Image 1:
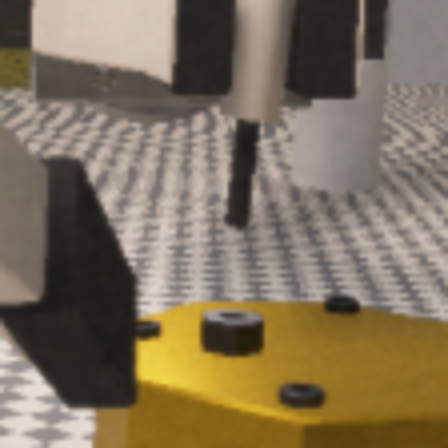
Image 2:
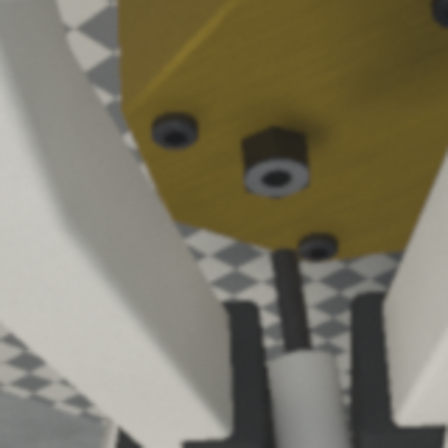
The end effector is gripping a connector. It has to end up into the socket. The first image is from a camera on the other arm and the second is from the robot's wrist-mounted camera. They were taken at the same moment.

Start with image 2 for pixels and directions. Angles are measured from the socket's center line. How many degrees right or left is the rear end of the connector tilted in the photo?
3° right.

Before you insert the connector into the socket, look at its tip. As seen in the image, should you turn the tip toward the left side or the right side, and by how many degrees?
The right side, 3 degrees

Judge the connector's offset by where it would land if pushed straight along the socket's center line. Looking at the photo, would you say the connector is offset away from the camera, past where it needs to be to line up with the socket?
No

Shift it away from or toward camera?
Away

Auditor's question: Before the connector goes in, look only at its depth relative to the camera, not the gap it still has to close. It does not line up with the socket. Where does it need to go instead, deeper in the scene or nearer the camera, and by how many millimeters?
Deeper in the scene, 2.9 mm
